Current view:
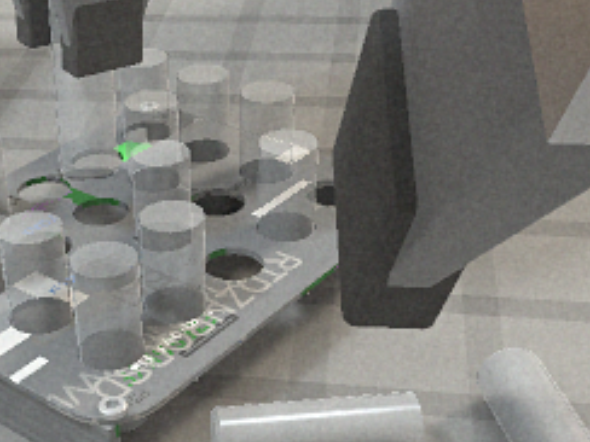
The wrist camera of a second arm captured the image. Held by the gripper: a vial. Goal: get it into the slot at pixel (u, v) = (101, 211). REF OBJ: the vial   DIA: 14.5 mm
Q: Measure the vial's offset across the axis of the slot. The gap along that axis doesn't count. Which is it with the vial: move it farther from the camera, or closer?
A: Move it farther from the camera, 10.4 mm.

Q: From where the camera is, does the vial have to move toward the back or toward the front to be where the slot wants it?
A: back

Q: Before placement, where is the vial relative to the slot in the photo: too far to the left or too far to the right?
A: It's too far to the left.

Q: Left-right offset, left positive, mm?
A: 2.2 mm

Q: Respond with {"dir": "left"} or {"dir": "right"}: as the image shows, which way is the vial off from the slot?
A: {"dir": "left"}

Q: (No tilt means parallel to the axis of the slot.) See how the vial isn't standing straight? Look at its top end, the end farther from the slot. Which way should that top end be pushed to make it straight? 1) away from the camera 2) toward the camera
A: 2

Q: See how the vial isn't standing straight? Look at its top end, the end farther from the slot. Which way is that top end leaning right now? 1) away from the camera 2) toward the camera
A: 1

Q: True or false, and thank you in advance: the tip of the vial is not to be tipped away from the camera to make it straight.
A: False
